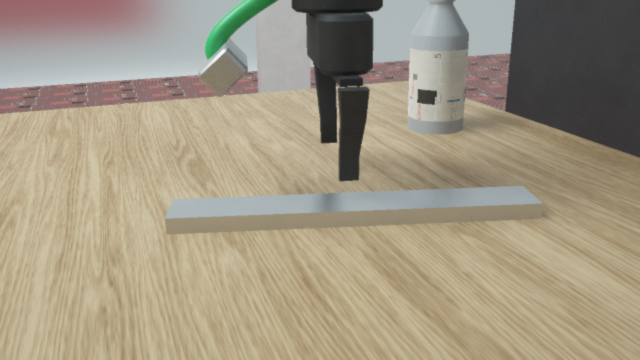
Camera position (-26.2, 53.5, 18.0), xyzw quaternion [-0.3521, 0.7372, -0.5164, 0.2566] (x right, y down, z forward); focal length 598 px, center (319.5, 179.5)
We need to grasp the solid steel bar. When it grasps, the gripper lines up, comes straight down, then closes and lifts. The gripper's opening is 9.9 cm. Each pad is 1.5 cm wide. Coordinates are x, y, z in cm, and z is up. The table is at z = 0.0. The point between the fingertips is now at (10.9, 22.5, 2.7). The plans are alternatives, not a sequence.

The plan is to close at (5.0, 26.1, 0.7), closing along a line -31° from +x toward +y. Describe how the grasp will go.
It's held firmly, and lifts cleanly.

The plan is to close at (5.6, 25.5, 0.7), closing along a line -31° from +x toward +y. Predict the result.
It's held firmly, and lifts cleanly.

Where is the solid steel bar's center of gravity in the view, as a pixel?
(354, 208)

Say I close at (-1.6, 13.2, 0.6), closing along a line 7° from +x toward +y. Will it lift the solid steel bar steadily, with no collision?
No.

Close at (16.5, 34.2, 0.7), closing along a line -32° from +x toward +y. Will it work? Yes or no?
No

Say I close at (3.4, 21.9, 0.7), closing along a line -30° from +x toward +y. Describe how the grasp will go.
It swings in the fingers, since they grip too far from its center of mass.

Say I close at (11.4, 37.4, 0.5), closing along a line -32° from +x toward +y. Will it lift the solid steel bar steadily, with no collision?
No.

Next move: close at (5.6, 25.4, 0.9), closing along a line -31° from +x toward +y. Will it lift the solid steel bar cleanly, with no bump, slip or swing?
Yes.
